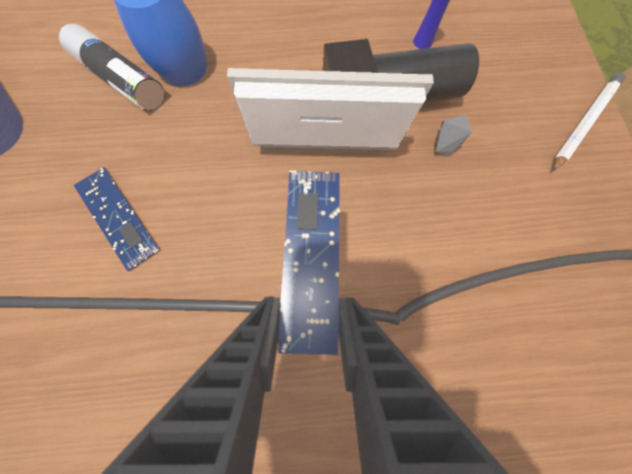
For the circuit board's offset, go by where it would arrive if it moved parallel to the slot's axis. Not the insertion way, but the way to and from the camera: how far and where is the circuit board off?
18.8 mm too close to the camera

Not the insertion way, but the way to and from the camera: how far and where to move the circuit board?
18.8 mm farther from the camera

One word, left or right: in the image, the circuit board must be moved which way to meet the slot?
right

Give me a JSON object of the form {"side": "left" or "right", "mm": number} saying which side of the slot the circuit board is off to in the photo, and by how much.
{"side": "left", "mm": 3.0}
